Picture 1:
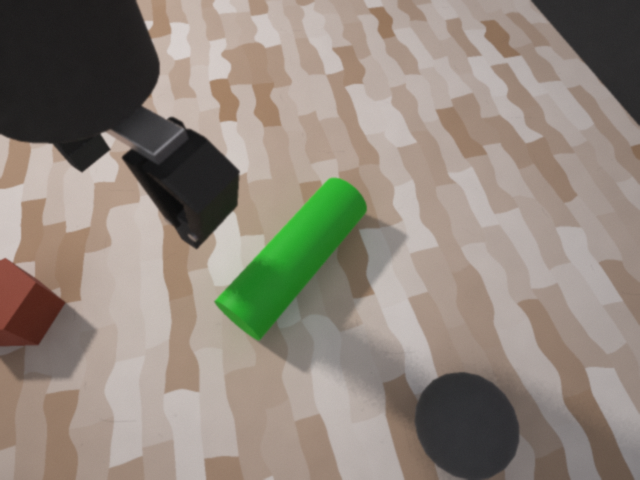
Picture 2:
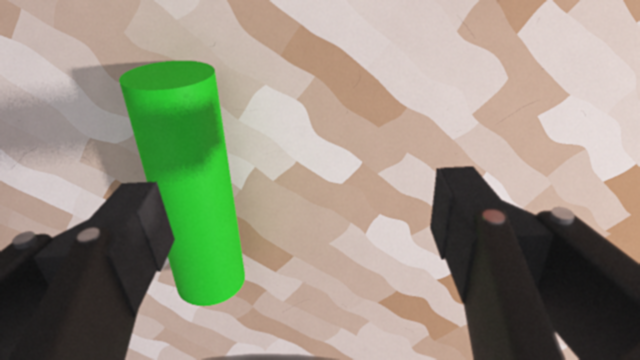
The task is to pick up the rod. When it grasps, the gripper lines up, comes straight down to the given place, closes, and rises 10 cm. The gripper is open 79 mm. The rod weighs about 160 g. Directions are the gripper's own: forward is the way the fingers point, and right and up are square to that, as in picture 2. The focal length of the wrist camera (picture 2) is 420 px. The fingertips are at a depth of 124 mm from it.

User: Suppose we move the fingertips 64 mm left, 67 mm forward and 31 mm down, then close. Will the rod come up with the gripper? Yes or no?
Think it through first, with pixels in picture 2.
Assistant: Open fingertips: [91, 185] and [256, 177]
Their height above the table: 38 mm
Way in: clear.
The fingers overlap it by 3 mm from their tips.
They meet a corner or a slope.
That's too steep for friction to hold.
Answer: No
